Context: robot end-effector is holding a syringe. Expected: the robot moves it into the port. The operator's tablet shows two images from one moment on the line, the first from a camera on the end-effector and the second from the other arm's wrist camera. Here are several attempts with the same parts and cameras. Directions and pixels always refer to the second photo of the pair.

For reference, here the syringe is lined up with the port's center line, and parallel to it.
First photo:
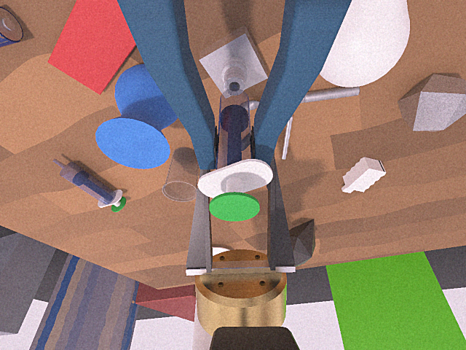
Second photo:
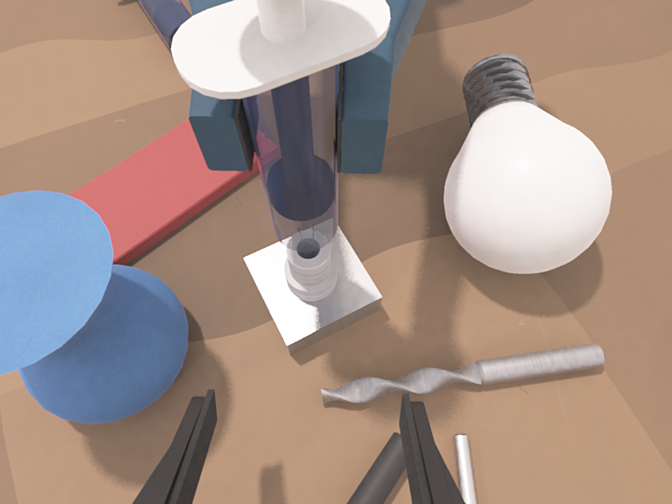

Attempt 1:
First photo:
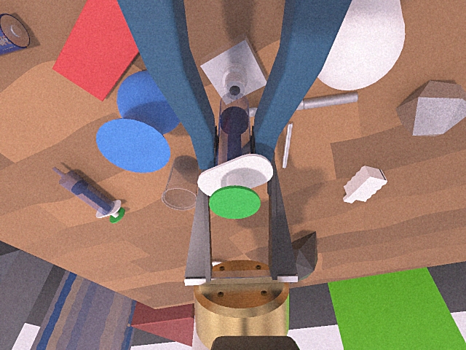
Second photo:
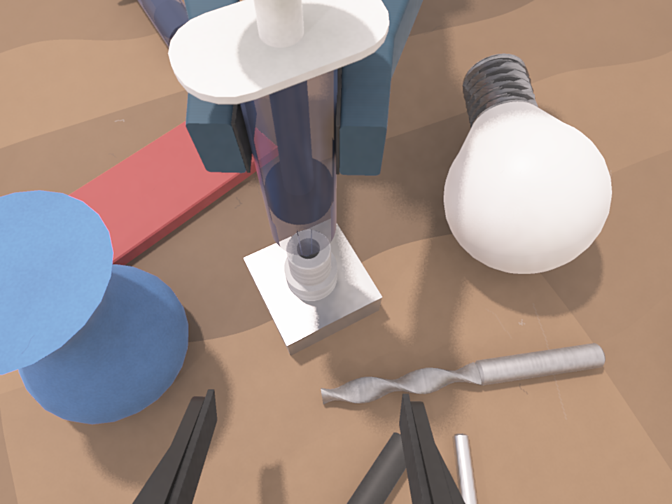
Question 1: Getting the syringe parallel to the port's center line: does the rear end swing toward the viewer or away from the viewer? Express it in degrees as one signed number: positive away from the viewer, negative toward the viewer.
0.0
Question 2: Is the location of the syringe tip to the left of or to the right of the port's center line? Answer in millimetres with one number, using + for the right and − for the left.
-0.7
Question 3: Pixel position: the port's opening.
(308,248)
